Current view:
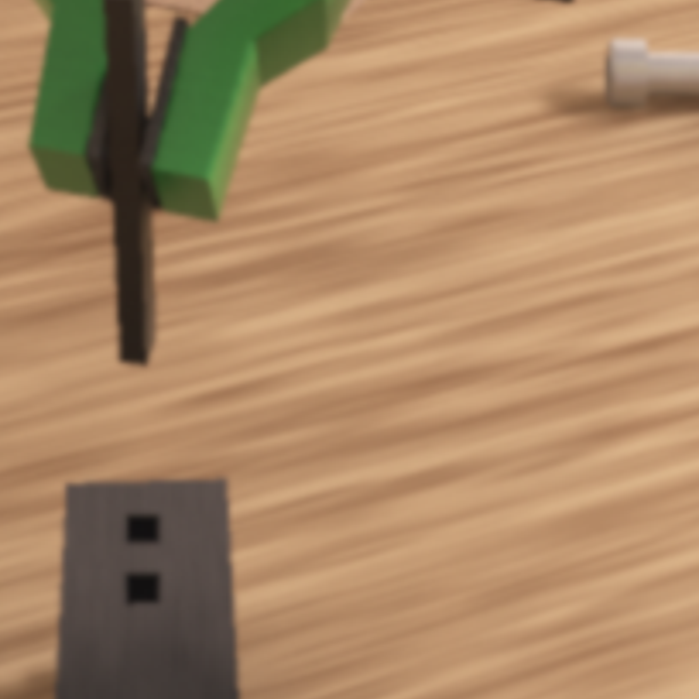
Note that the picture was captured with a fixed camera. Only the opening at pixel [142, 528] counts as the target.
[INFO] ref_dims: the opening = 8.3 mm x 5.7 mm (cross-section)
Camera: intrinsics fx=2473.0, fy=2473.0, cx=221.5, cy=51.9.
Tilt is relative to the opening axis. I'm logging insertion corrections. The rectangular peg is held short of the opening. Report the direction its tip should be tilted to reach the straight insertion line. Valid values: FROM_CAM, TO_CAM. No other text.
TO_CAM

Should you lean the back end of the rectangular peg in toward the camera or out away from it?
away

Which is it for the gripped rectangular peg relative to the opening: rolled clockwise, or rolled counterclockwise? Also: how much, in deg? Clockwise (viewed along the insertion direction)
Can't tell exactly from this view: somewhere between 23° clockwise and 9° counterclockwise. I'd look again from closer, or from another side.

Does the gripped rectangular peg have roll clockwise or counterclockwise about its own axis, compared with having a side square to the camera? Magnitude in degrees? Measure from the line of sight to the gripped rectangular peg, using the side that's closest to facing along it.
Can't tell exactly from this view: somewhere between 34° clockwise and 1° clockwise. A closer look or another angle would help.

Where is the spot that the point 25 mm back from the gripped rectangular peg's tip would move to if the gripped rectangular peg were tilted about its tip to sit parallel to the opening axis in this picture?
(134, 221)

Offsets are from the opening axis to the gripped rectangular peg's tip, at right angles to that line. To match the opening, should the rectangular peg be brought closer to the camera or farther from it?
Closer

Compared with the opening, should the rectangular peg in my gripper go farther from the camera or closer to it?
It should go closer to the camera.

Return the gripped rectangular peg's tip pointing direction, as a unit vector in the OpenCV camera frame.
[0.01, 0.82, 0.57]

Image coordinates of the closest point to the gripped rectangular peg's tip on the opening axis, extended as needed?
(138, 368)

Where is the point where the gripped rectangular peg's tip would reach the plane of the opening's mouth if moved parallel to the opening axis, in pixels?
(142, 508)

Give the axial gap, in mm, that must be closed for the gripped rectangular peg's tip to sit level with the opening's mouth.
32 mm

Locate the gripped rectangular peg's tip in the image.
(137, 350)

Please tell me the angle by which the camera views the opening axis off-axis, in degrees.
55°

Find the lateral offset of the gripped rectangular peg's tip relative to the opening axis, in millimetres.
6 mm
